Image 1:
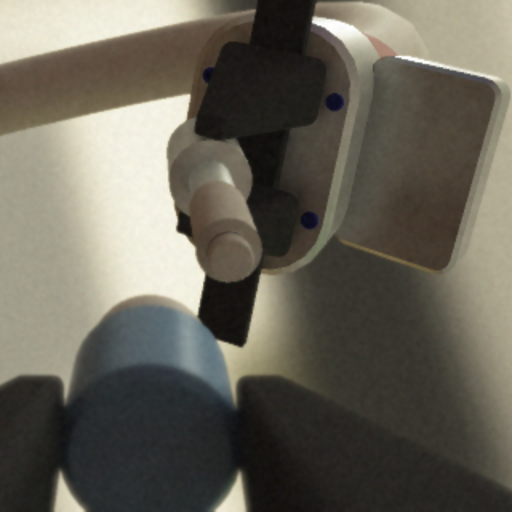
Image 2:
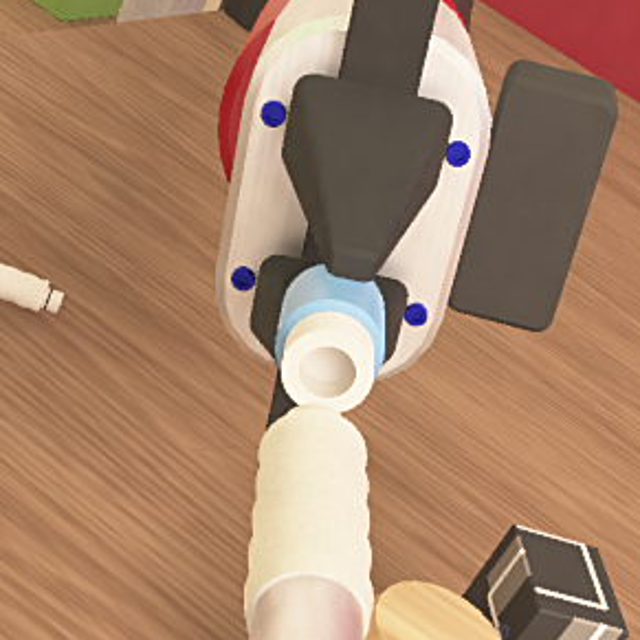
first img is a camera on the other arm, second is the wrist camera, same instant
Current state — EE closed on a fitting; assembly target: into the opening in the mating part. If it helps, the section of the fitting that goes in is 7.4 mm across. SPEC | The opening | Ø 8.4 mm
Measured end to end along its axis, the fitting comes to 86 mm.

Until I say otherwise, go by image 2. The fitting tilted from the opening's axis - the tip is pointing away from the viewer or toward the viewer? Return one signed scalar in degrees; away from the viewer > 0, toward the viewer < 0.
0

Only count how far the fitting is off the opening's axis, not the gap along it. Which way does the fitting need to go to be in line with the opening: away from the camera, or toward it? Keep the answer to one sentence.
It needs to go away from the camera.

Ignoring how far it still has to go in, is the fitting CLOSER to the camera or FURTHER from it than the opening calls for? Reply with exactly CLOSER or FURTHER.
CLOSER

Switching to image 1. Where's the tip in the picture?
(231,261)

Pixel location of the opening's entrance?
(150,350)

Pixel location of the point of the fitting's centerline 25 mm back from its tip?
(220,218)

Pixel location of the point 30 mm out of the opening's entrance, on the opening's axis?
(150,271)

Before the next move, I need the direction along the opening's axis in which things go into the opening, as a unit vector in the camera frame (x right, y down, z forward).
[0.00, 0.14, -0.99]

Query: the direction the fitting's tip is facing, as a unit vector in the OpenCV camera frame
[0.00, 0.18, -0.98]

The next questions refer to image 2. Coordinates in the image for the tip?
(313,431)

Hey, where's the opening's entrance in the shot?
(327,372)

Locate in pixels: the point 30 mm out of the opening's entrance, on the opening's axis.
(317,476)

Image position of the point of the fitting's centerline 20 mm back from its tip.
(310,531)

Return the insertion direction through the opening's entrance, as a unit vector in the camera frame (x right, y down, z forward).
[0.04, -0.49, 0.87]

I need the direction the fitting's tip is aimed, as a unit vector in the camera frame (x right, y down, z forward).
[0.00, -0.49, 0.87]

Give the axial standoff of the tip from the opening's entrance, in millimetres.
43.4

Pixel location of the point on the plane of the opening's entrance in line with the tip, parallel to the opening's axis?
(329,285)

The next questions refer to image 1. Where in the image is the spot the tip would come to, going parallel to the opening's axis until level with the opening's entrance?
(265,371)
